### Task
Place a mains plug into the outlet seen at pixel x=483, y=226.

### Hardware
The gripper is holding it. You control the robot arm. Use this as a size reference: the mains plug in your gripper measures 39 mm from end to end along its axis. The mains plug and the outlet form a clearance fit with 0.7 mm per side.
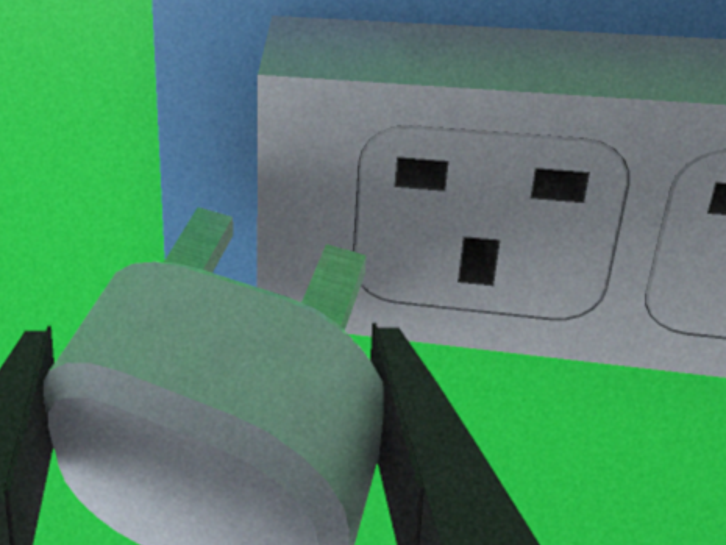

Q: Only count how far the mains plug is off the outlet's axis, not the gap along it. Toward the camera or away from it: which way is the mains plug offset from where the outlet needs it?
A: Away

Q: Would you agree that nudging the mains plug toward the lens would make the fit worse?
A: No

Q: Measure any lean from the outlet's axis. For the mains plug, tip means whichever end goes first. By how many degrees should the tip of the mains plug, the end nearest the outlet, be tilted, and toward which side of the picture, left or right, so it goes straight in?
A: 15° to the left

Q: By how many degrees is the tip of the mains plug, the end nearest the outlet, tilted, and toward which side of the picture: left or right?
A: 15° to the right

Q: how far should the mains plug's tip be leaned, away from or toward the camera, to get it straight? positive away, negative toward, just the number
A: +7°

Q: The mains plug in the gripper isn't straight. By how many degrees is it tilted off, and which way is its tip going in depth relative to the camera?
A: 7°, tip toward the camera
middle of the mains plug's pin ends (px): (280, 277)
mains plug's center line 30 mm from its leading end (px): (206, 439)
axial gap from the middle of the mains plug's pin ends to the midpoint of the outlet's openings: 12 mm
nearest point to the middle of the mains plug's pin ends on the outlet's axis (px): (493, 276)
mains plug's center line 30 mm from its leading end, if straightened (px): (260, 434)
